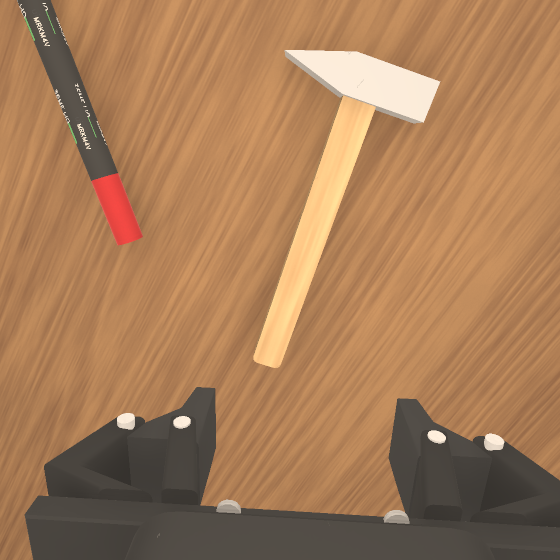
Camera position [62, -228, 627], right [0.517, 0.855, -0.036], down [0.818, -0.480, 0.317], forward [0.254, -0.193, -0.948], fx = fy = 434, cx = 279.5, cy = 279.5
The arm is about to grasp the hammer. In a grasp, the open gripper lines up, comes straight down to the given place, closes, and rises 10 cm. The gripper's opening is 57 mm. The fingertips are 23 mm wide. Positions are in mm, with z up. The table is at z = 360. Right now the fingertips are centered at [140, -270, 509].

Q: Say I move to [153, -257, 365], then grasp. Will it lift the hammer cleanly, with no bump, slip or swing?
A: No

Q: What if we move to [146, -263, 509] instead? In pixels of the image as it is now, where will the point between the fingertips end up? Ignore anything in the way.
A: [332, 428]

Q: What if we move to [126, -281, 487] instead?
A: [259, 371]

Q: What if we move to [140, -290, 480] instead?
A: [259, 398]

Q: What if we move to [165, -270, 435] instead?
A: [326, 366]
